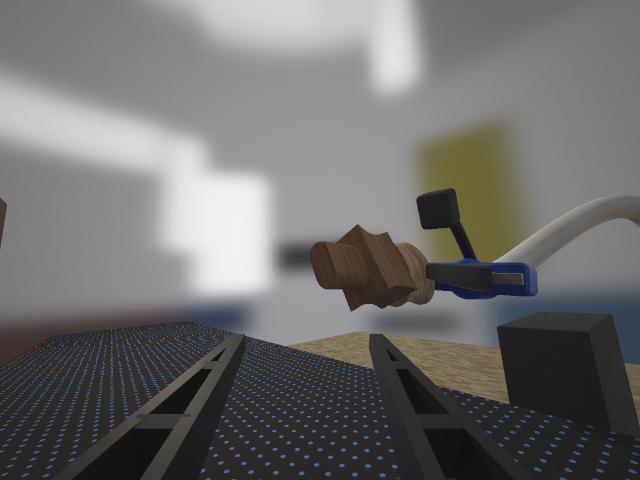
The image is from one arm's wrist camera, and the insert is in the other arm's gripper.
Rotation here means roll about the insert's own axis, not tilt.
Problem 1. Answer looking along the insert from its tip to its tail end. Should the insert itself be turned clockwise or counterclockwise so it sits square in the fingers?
clockwise
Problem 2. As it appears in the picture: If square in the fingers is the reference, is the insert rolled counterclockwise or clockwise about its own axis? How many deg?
counterclockwise, 31°
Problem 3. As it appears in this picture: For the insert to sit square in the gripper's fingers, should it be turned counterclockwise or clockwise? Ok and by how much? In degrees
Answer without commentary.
clockwise, 31°
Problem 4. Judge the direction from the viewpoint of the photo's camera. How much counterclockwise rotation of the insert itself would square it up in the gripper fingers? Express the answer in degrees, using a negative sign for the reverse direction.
-31
